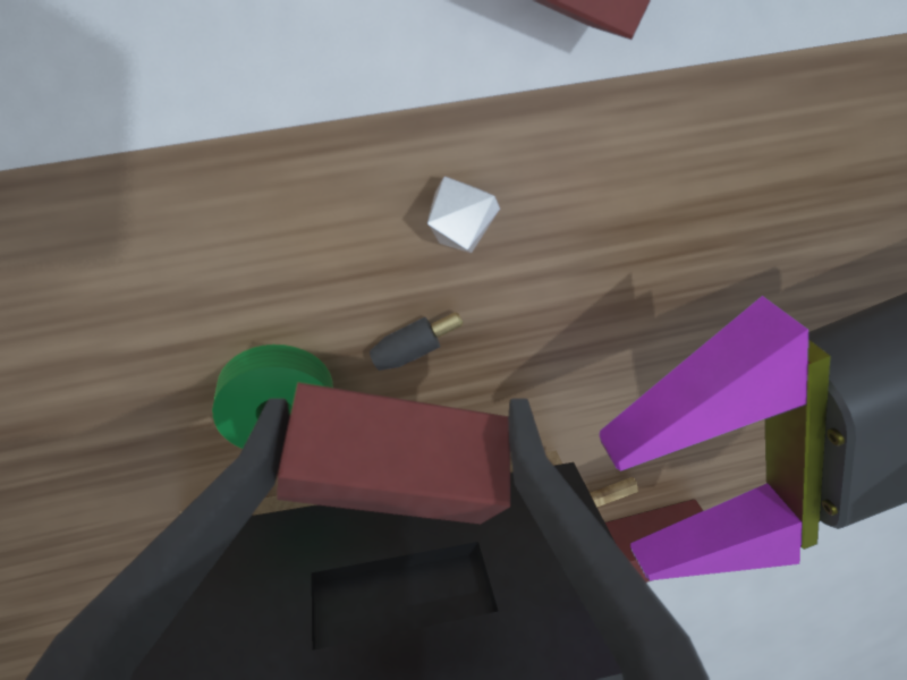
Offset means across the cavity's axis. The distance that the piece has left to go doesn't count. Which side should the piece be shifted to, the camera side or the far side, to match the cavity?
The camera side, 7 mm.
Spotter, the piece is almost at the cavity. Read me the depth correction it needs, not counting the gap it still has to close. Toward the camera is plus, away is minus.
+7 mm
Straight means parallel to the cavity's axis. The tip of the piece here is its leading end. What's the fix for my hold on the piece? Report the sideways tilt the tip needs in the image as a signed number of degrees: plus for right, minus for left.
11.4°
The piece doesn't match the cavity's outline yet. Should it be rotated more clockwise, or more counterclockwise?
It should be rotated more counterclockwise.
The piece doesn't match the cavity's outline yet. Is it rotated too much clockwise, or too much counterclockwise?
It's rotated too much clockwise.
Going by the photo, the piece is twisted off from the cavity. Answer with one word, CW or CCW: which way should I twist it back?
CCW
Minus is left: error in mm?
-1 mm
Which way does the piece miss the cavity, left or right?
left
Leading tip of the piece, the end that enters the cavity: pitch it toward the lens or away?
Toward the lens
